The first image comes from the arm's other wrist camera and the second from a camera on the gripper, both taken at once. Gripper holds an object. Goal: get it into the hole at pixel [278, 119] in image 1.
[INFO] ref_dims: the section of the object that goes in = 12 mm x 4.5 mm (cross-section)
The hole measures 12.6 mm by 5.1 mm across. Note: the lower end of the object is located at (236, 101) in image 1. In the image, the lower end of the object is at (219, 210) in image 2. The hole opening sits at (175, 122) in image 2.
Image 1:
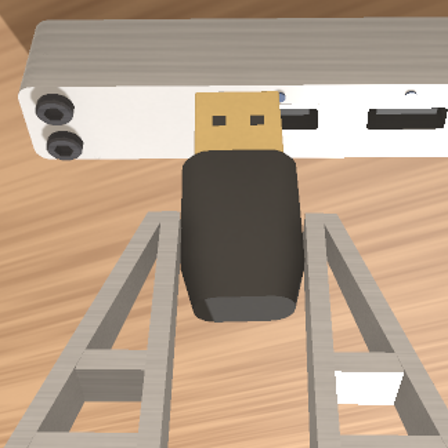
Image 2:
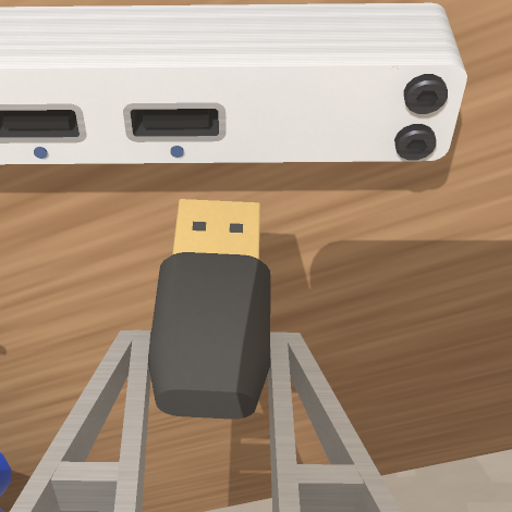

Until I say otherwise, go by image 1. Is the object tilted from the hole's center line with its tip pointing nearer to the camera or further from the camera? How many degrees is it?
Nearer, 1°

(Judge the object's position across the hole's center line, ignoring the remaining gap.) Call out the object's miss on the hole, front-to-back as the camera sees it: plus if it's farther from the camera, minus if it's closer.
-11.3 mm
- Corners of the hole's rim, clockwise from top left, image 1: (239, 109), (318, 108), (317, 129), (239, 130)

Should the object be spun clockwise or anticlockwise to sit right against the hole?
anticlockwise

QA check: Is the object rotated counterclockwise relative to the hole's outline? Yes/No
No
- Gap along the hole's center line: 6.7 mm

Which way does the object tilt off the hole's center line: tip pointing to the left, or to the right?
Left
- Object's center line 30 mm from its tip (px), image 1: (243, 283)
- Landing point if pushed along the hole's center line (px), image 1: (237, 68)
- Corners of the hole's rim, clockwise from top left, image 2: (129, 109), (218, 108), (219, 135), (133, 136)
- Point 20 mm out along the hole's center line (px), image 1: (281, 222)
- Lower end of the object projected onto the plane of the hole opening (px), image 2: (219, 179)
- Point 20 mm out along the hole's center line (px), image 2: (168, 222)
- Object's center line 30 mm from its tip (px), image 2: (207, 379)

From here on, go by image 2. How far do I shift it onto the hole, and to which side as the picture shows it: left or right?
6.9 mm to the left

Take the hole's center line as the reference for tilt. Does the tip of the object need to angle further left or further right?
Further left

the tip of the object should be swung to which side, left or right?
left
